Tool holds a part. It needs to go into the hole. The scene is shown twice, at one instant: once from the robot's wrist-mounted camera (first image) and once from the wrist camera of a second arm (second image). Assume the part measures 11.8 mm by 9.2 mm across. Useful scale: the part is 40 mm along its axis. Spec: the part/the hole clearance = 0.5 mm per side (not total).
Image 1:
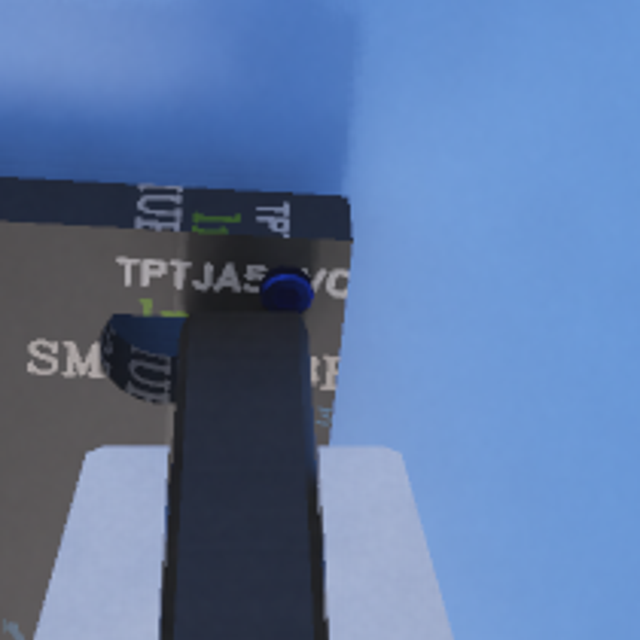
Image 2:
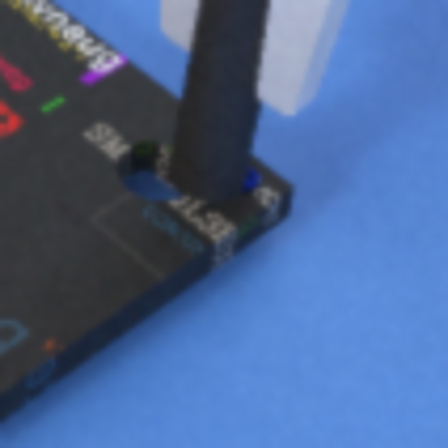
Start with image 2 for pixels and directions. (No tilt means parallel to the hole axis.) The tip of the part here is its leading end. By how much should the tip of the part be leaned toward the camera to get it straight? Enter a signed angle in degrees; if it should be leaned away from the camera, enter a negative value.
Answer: -4°
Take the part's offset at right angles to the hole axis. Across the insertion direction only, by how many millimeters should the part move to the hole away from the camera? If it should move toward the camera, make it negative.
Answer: +2.0 mm
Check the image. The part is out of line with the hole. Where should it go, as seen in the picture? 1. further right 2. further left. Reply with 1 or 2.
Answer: 2
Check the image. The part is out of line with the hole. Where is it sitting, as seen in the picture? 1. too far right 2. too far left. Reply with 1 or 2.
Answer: 1
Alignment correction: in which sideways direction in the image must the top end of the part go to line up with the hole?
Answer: Left
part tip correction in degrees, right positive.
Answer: 3
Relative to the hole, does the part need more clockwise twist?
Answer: Yes.
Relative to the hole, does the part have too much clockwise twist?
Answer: No.
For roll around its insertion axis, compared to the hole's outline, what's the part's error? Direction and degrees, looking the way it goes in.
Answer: Counterclockwise 4°
